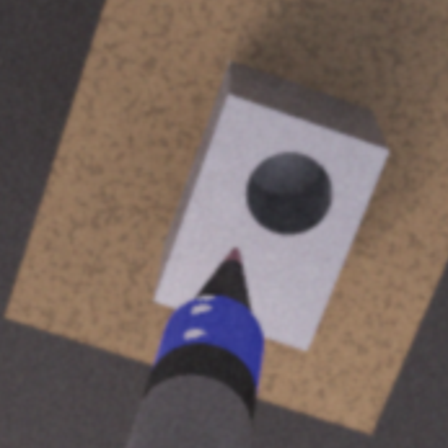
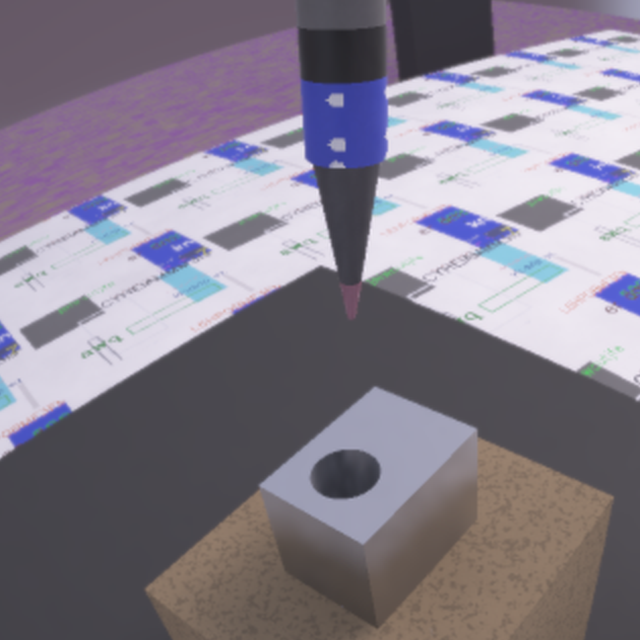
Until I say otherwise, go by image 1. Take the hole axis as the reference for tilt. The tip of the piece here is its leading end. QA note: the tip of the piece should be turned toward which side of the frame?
Left
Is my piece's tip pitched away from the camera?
No.
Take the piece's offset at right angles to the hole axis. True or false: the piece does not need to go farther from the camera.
False
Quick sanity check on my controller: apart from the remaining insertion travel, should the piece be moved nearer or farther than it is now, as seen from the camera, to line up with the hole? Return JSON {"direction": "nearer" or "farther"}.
{"direction": "farther"}
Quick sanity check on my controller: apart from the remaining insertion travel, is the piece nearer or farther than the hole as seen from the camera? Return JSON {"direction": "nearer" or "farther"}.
{"direction": "nearer"}
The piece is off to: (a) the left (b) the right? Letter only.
a
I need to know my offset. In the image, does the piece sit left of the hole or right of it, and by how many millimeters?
Left of it, 8.9 mm
